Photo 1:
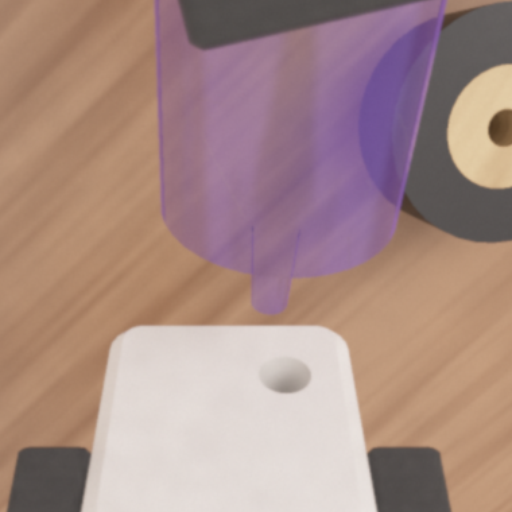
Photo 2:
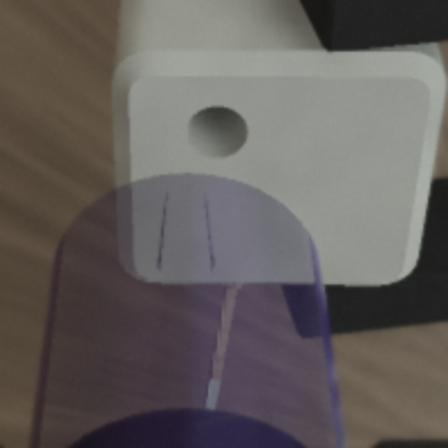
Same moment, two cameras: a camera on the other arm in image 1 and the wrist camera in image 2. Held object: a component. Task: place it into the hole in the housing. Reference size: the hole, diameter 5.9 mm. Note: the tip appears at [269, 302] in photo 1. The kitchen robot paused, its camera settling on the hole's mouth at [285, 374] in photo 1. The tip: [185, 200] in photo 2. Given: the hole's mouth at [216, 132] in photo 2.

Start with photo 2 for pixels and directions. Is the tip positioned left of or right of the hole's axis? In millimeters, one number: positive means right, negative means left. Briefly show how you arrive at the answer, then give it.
Tip at [185, 200], hole at [216, 132]
Gap along the axis ≈ 8.0 mm
Pushed straight in, it lands at [186, 149]
Its miss has a component of 29.9 px left
Scale that way ≈ 10.52 px/mm
Offset = 29.9 / 10.52 = 2.8 mm
So: -2.8

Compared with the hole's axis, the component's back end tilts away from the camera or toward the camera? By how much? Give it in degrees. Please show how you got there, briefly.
If it were straight, the component would be seen about 37° from end-on
It's seen about 35° from end-on
Its back end leans 37 - 35 = 2° toward the camera, so its tip points away from the camera
So: 2° toward

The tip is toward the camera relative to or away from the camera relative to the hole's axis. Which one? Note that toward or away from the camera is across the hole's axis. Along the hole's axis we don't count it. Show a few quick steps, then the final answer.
Photo 2: tip at [185, 200], hole at [216, 132]
Photo 1: tip at [269, 302], hole at [285, 374]
Let g be the gap along the axis, d the offset away from photo 2's camera, and s the offset to the right in photo 2
s ≈ -2.8 mm
In photo 2 it looks 6.0 mm out along the axis: 0.56 g + 0.83 d + 0.02 s = 6.0
In photo 1 it looks 7.5 mm out along the axis: 0.71 g - 0.08 d - 0.7 s = 7.5
Solving: g = 8.0 mm, d = 1.9 mm
So: Away

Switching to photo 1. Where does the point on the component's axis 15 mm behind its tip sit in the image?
[280, 180]

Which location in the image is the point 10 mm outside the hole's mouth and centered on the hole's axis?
[289, 305]

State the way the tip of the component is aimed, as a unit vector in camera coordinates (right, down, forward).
[-0.03, 0.73, 0.68]

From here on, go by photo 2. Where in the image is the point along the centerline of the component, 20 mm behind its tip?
[186, 347]

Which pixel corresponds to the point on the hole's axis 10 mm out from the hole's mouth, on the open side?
[217, 196]

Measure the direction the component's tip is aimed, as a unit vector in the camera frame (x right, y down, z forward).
[0.02, -0.64, 0.77]

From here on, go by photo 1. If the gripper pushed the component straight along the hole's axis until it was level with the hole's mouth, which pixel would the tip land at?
[266, 357]

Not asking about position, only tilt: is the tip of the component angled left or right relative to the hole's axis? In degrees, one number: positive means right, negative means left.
-2
